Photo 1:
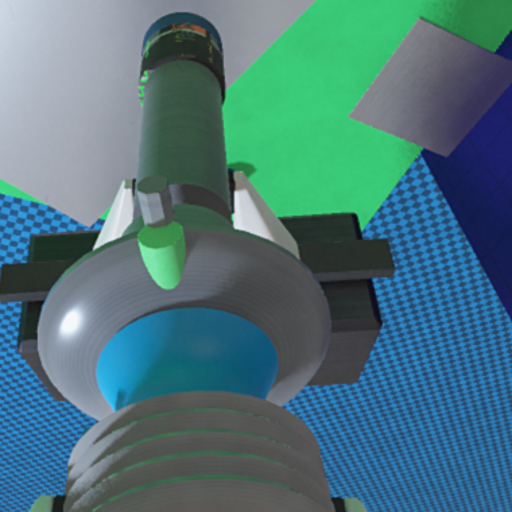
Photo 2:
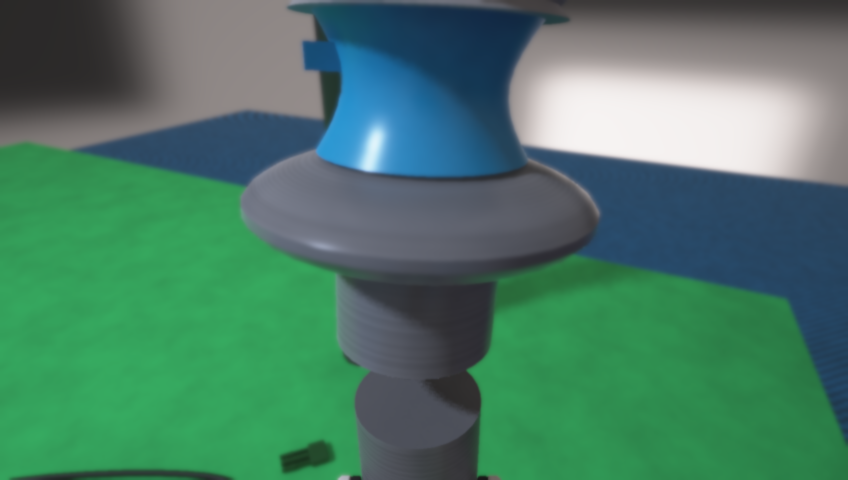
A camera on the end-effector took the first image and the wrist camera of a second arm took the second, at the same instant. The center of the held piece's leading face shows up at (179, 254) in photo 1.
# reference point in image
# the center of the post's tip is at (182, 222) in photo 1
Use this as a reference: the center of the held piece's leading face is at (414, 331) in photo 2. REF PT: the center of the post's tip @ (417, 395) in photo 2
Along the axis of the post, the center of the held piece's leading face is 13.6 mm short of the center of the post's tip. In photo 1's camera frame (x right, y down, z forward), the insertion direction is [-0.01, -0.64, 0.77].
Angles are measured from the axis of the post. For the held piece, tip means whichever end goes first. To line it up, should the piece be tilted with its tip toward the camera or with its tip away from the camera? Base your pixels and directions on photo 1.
Tilt it 5° with its tip toward the camera.

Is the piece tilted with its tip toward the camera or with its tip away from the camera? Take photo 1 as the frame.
It's tilted 5° with its tip away from the camera.

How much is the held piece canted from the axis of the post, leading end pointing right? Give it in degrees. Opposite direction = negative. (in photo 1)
-3

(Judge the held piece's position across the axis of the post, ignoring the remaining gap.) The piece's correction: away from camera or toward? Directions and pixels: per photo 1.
Away from the camera.

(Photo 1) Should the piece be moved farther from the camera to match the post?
Yes
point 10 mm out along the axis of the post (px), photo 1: (182, 250)
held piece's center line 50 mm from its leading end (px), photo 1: (193, 447)
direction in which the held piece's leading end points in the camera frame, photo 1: [-0.06, -0.56, 0.83]
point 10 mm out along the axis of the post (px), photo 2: (416, 356)
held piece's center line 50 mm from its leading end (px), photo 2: (426, 49)
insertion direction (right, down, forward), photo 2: [0.02, 0.90, 0.44]
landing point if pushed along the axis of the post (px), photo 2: (415, 386)
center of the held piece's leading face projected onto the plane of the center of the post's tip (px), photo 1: (179, 214)
